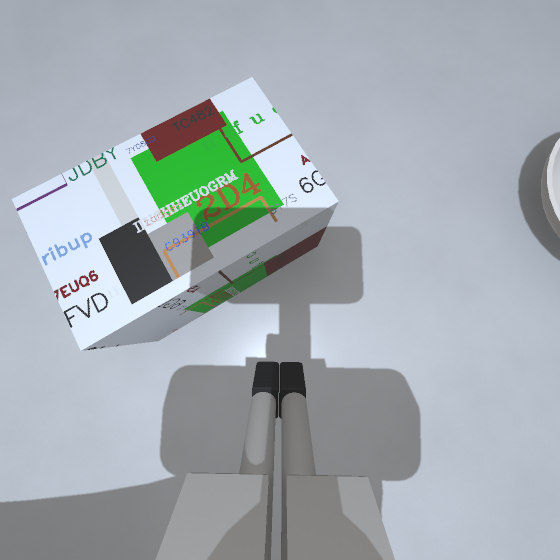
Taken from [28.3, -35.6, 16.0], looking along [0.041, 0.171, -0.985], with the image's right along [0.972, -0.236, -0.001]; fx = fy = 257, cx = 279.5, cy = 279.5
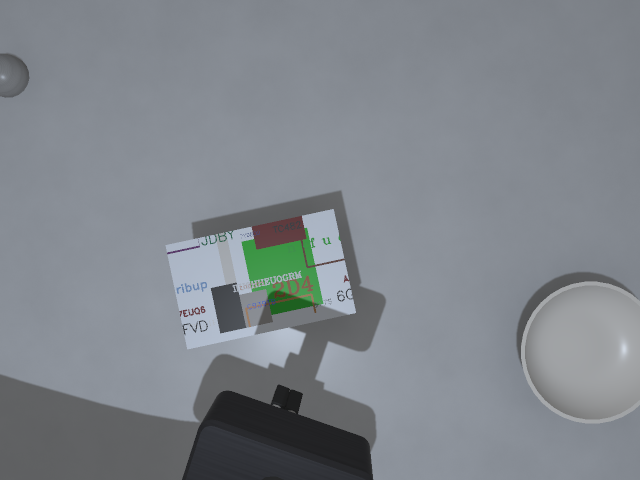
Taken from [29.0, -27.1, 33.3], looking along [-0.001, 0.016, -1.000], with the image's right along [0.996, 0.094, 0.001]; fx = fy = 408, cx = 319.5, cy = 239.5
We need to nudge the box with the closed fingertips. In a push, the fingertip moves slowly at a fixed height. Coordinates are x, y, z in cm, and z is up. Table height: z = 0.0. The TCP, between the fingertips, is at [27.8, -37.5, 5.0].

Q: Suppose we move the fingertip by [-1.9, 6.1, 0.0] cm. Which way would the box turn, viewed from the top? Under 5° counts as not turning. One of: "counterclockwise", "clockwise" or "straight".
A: straight
